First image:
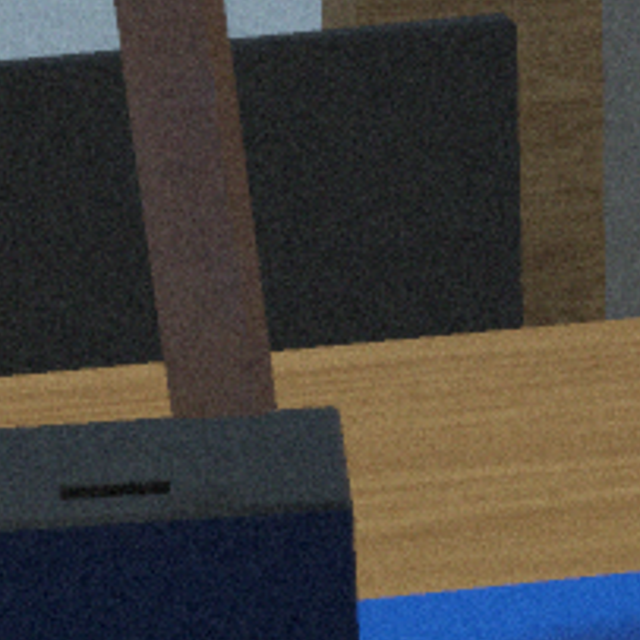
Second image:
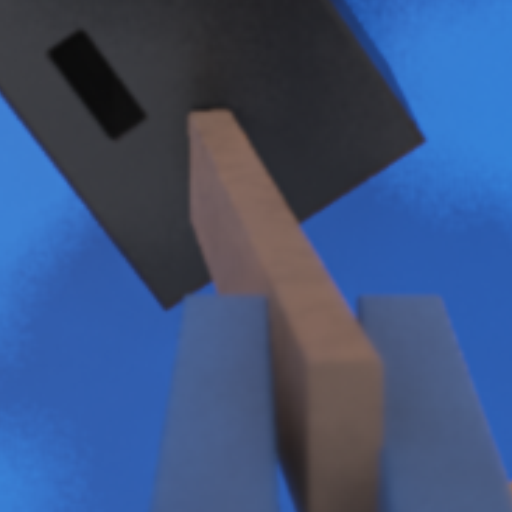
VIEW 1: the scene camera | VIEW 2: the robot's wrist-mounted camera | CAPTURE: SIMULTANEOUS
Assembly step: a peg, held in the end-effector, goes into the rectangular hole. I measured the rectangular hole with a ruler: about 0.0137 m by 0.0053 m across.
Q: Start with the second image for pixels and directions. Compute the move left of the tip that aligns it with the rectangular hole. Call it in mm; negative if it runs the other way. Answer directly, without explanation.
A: +13.2
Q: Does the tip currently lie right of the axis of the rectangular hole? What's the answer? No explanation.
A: yes
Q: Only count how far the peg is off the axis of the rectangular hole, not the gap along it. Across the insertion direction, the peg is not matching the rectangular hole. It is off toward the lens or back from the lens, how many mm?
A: Back from the lens, 8.3 mm.
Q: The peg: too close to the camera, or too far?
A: Too far
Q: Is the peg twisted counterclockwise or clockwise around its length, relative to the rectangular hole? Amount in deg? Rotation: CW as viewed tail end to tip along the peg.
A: 34 degrees clockwise
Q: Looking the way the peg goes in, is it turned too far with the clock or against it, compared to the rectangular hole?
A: With it
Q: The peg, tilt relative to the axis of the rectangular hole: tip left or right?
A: left
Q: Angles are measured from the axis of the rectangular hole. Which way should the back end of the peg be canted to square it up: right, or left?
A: It should be canted left.
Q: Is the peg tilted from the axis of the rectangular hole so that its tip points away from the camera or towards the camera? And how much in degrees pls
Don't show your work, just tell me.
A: 7 degrees away
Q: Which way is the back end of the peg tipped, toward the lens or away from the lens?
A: Toward the lens
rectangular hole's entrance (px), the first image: [115, 489]
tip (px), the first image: [224, 412]
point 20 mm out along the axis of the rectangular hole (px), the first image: [103, 335]
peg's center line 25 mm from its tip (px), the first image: [197, 215]
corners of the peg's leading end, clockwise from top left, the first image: [170, 417], [192, 408], [279, 407], [257, 417]
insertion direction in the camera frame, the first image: [0.09, 0.92, 0.38]
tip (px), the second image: [211, 167]
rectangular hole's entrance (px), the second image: [97, 86]
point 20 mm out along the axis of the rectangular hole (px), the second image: [93, 139]
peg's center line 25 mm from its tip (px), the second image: [234, 217]
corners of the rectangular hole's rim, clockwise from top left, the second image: [45, 54], [81, 29], [147, 119], [112, 142]
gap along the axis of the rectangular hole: 6.9 mm
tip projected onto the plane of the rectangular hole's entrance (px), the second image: [208, 148]
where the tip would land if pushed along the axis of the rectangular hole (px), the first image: [227, 464]
